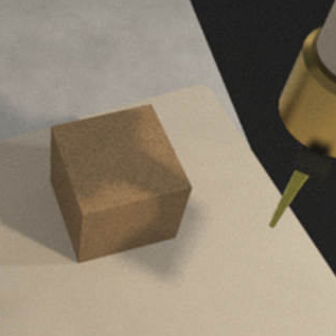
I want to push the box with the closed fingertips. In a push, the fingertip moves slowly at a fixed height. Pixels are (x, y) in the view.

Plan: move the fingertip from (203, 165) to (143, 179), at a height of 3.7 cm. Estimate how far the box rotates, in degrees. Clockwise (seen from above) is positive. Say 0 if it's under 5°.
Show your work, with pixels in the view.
In the view, it goes mostly left.
The center of mass is at (114, 183). Projected to the push's height, it's at (114, 188).
The push's line passes through the center of mass.
Pushing left, through the center of mass, slides it with almost no turn.
Answer: 0
